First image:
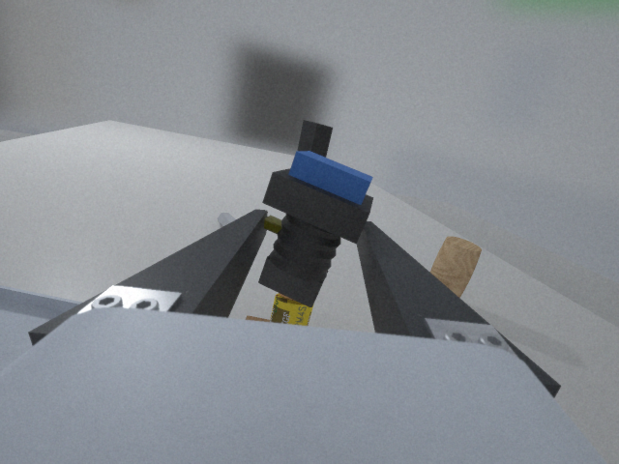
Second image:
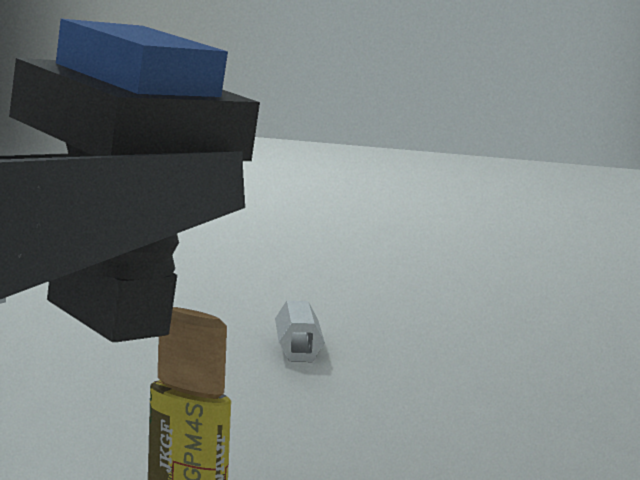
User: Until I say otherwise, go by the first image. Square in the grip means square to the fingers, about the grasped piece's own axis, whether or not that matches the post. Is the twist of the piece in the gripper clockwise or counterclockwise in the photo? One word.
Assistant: clockwise
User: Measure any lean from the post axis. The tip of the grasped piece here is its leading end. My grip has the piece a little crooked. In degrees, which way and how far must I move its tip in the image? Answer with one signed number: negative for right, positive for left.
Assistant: -7°
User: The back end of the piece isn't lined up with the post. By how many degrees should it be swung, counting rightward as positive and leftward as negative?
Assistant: -7°
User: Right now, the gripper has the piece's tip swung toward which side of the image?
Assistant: Left
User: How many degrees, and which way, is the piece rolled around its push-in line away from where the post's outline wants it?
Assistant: 13° clockwise.
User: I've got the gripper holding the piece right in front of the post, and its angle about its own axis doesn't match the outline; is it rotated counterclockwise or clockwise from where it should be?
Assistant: It's rotated 13° clockwise from where it should be.
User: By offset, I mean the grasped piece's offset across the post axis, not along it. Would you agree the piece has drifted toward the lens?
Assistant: Yes
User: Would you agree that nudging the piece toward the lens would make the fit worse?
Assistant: Yes
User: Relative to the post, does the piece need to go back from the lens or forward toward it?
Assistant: Back from the lens, 28.1 mm.
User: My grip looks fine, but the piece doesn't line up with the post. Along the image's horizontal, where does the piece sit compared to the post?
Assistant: To the left of it.
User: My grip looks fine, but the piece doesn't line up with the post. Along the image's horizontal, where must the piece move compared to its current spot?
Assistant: To the right of it.
